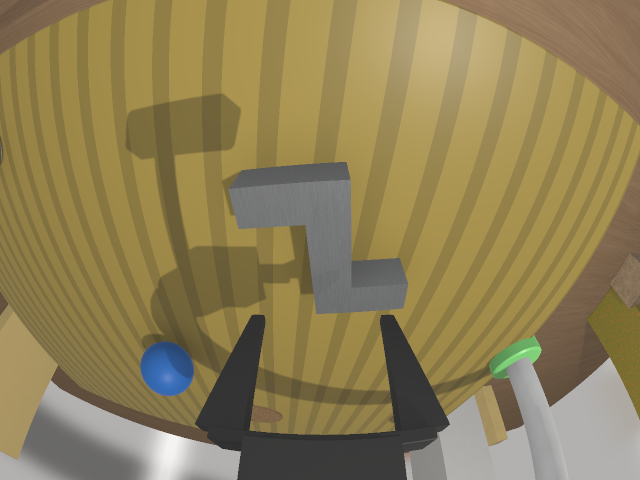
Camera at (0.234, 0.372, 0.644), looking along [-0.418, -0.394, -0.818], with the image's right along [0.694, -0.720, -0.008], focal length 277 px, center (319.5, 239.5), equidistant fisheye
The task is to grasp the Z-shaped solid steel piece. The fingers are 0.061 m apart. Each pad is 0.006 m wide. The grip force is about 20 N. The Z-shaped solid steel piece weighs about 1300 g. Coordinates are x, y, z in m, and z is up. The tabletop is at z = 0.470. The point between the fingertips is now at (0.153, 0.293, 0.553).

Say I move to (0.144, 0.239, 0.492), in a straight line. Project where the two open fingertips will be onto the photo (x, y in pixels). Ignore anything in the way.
(324, 293) and (400, 292)

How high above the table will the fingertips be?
0.022 m

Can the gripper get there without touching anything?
No
